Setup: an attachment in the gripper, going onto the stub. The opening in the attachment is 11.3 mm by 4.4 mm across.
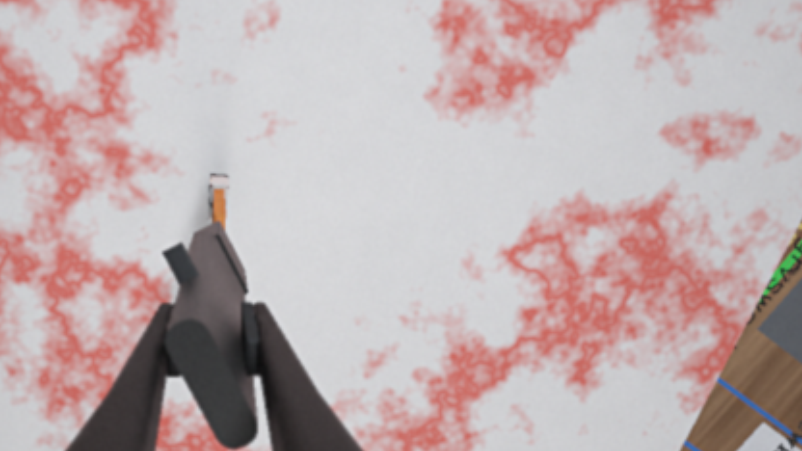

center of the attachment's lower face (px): (219, 252)
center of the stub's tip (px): (218, 231)
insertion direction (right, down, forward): [-0.04, -0.22, 0.98]
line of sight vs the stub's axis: 11°
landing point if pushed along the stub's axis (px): (218, 230)
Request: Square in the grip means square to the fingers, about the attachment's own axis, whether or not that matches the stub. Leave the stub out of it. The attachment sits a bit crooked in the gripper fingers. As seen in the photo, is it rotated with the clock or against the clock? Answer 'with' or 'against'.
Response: against
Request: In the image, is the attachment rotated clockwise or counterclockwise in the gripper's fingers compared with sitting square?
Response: counterclockwise
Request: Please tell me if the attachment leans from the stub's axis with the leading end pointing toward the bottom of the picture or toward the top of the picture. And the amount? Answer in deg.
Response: down, 3°
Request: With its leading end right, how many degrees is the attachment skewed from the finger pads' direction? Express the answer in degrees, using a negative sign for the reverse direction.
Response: +1
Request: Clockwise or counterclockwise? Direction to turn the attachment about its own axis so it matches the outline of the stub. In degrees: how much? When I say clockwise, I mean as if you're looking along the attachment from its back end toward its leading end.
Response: clockwise, 32°
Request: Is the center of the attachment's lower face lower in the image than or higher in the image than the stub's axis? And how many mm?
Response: 0 mm
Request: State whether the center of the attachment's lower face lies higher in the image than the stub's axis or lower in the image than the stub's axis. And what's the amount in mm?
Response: 0 mm
